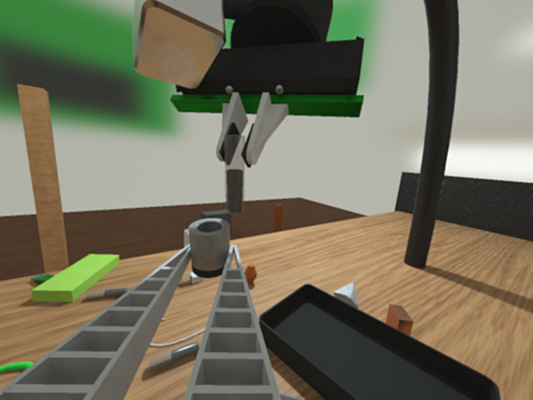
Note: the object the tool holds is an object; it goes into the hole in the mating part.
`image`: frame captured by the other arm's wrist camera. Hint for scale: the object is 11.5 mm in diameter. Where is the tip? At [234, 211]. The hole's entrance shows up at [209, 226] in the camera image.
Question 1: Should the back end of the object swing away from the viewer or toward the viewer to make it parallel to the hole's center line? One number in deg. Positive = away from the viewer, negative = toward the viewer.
1
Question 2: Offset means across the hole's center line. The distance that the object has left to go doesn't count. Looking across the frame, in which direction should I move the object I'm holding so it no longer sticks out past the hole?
To the left.
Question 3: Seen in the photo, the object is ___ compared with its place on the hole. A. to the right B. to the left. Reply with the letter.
A
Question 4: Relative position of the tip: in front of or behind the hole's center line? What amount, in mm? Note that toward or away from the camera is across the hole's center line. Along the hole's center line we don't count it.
12 mm behind
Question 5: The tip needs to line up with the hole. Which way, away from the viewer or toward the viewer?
toward
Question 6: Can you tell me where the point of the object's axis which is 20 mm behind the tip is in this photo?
[234, 180]
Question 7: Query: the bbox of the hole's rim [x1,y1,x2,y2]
[196, 221, 222, 231]
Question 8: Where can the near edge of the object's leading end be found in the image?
[235, 214]
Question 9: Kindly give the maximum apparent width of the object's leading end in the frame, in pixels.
16
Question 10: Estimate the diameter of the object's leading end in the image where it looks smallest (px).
6
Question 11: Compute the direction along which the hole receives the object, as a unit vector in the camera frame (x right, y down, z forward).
[-0.04, 0.95, 0.32]
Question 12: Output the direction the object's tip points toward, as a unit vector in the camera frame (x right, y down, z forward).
[-0.05, 0.94, 0.33]
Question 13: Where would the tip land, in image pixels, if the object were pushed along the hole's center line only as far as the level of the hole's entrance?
[235, 216]
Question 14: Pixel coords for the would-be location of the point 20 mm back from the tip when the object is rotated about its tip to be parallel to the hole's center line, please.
[234, 180]
